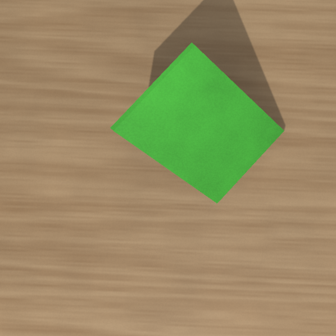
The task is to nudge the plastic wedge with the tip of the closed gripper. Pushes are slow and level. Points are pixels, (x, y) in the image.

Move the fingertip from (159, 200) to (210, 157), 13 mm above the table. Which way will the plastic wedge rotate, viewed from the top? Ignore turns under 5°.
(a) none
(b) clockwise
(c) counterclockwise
c
